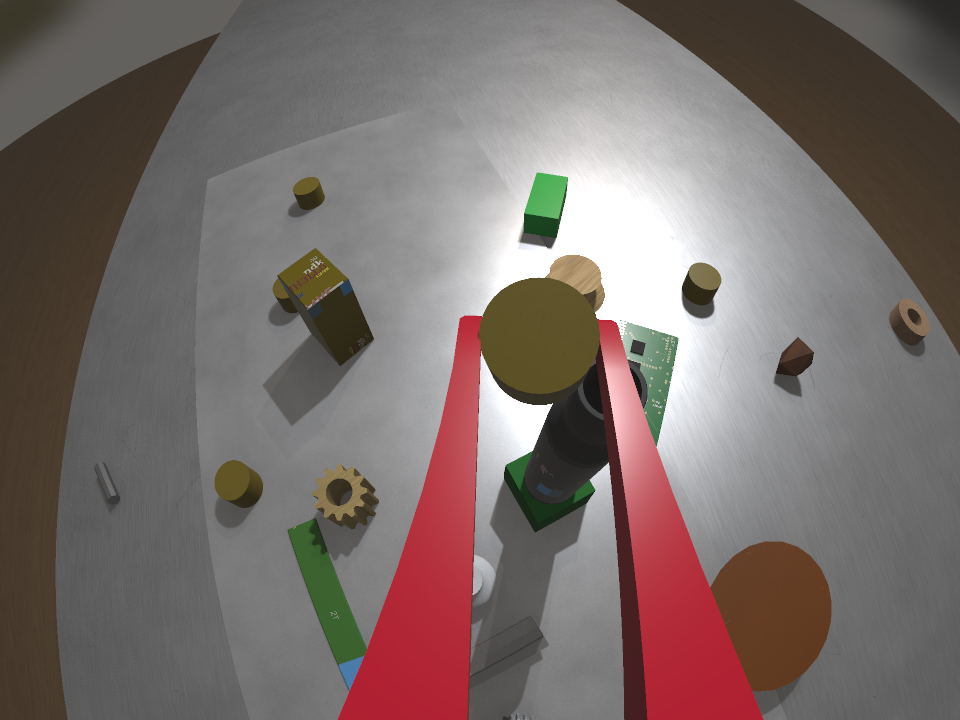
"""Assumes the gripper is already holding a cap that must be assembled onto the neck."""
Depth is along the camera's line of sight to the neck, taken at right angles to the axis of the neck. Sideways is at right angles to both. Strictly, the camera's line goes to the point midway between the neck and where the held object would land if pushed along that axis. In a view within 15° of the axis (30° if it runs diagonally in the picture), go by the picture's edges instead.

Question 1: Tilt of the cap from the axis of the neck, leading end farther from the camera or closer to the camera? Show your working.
If it were straight, the cap would be seen about 27° from end-on
It's seen about 14° from end-on
Its rear end leans 27 - 14 = 13° closer to the camera, so its leading end points farther from the camera
=> Farther
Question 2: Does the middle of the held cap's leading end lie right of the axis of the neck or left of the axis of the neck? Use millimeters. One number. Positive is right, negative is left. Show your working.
Leading end at (539, 354), neck at (612, 387)
Gap along the axis ≈ 6.7 mm
Pushed straight on, it lands at (536, 367)
Its miss has a component of 78.8 px left
Scale that way ≈ 4.45 px/mm
Offset = 78.8 / 4.45 = 17.7 mm
=> -17.7
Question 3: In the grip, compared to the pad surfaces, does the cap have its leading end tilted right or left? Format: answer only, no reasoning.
Right
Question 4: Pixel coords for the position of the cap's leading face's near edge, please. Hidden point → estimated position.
(517, 400)
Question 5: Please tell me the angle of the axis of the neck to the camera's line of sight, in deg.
26°
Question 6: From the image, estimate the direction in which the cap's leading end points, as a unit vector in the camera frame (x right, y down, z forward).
[0.11, 0.23, 0.97]
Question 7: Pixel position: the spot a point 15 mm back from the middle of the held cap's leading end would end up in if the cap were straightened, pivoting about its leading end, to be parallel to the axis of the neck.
(547, 318)
